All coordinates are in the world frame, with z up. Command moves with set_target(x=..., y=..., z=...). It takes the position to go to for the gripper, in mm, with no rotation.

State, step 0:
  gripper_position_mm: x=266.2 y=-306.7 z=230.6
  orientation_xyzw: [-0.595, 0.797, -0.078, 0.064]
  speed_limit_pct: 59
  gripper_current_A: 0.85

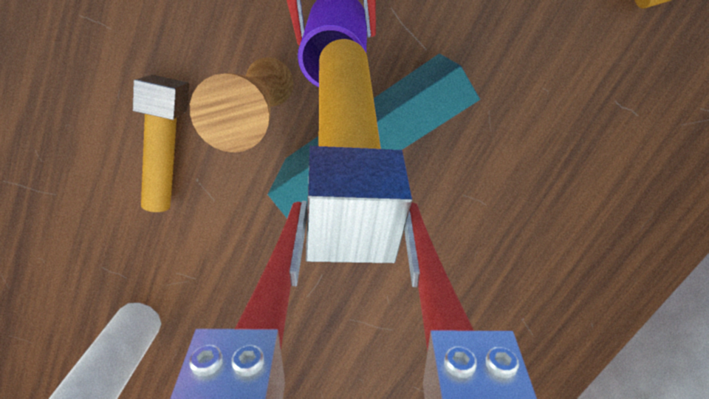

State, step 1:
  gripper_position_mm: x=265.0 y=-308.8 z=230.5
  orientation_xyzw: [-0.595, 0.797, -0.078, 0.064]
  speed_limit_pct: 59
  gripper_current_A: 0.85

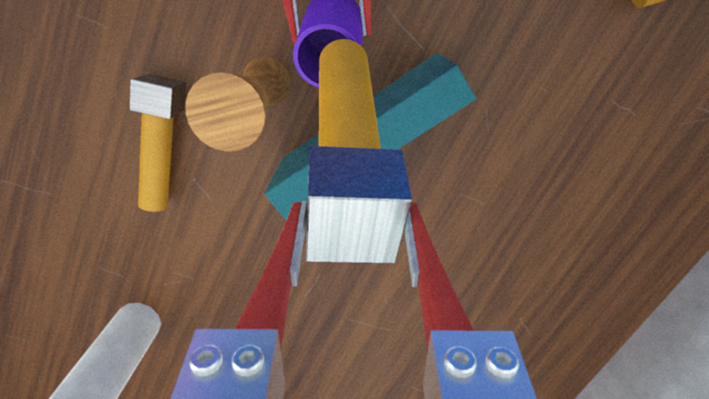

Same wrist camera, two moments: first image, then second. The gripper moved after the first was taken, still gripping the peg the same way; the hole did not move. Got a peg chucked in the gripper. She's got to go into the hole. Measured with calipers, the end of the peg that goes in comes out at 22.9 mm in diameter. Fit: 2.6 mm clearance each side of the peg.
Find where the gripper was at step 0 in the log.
x=266.2 y=-306.7 z=230.6

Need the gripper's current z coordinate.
230.5
